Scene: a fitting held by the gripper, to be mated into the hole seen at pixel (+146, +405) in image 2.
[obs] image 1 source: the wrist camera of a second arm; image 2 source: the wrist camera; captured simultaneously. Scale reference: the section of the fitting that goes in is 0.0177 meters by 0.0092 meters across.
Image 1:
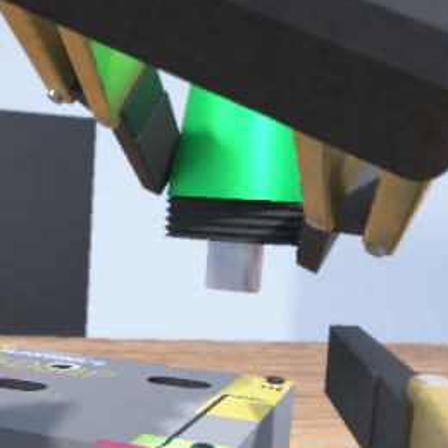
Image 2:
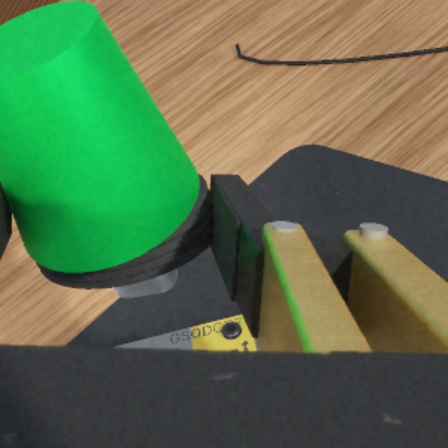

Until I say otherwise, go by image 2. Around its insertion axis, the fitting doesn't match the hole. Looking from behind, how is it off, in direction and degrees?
Clockwise by 8°
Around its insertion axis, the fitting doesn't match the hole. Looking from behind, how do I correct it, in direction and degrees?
Counter-clockwise by 8°
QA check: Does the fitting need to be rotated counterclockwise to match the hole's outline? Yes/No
Yes
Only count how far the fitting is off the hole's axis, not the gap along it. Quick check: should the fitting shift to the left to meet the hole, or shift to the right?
It should shift to the left.
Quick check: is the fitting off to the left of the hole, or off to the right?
It's off to the right.
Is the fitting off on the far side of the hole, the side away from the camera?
Yes
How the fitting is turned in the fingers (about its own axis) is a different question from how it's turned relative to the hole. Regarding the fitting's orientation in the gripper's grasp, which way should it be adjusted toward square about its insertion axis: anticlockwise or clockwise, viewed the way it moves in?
Anticlockwise
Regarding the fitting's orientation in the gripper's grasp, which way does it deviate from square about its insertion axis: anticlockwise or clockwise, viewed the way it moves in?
Clockwise
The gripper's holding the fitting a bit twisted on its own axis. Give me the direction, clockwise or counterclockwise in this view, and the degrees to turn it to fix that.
Counterclockwise, 7°
